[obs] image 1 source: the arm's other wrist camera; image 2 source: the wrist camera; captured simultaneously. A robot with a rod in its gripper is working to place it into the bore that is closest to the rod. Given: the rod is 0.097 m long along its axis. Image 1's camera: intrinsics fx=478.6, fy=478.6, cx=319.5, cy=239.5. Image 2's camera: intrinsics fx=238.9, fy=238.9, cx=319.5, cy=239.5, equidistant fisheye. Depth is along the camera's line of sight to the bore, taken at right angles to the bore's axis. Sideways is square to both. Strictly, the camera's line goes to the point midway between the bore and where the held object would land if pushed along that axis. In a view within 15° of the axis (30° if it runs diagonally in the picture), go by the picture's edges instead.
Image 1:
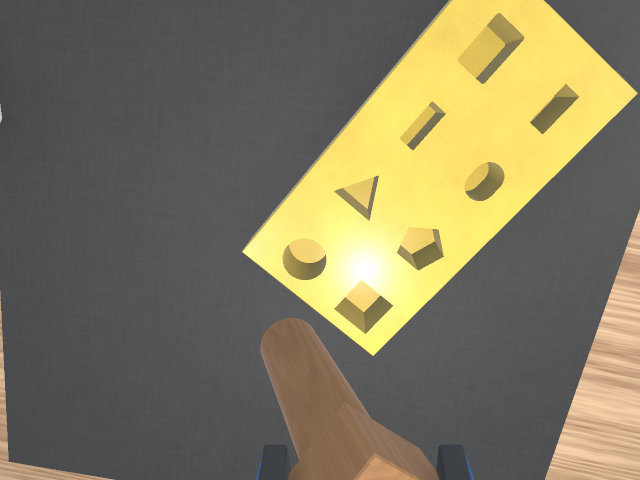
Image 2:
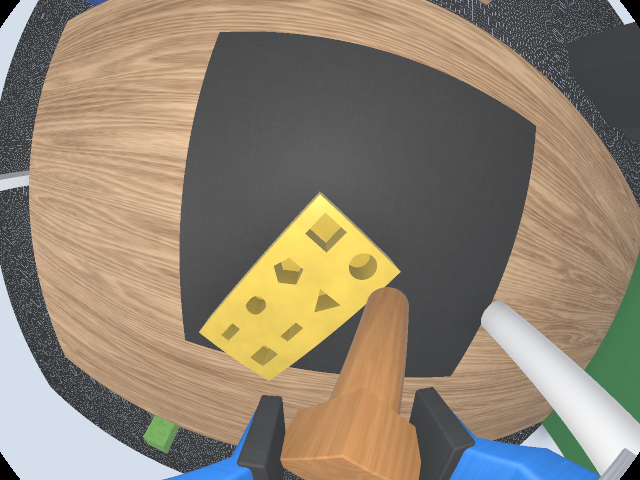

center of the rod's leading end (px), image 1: (288, 344)
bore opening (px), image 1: (304, 259)
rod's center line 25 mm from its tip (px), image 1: (303, 374)
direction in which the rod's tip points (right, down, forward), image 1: [-0.28, -0.24, 0.93]
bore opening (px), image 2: (363, 266)
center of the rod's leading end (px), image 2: (387, 306)
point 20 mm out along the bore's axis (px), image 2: (367, 276)
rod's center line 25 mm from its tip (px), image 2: (382, 332)
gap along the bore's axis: 83 mm
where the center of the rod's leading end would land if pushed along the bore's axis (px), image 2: (363, 256)
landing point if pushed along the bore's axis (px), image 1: (306, 274)
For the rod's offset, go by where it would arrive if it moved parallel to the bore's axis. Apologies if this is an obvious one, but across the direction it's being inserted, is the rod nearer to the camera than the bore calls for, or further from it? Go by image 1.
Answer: further
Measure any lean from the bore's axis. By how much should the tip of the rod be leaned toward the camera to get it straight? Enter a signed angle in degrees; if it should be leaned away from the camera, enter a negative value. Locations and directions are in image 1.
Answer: 7°
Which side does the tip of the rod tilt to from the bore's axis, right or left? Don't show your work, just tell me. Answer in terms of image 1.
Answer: left
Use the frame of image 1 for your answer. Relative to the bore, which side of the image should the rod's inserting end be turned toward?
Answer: Right
